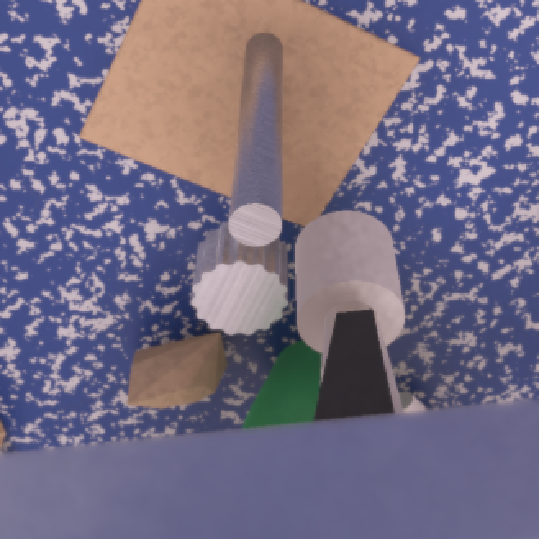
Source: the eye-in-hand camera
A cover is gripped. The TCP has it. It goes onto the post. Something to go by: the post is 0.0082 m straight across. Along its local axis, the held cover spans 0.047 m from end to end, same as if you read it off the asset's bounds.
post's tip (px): (255, 225)
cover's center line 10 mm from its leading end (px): (348, 298)
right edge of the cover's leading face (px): (392, 245)
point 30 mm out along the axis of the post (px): (247, 373)
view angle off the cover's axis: 42 degrees
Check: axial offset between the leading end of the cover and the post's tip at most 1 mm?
no
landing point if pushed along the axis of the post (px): (340, 211)
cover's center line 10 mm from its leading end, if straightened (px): (348, 294)
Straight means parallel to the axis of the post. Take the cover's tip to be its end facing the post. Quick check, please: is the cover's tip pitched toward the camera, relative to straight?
Yes
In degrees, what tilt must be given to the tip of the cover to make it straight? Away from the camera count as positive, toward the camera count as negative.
+4°
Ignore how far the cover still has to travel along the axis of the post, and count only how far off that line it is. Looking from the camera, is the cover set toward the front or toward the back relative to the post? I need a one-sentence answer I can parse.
It is set toward the front.
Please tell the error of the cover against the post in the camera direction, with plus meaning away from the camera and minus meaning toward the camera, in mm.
-2 mm
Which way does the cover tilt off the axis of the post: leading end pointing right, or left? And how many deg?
1 degree left
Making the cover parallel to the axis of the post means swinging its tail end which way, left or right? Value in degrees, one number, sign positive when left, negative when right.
1
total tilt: 4 degrees
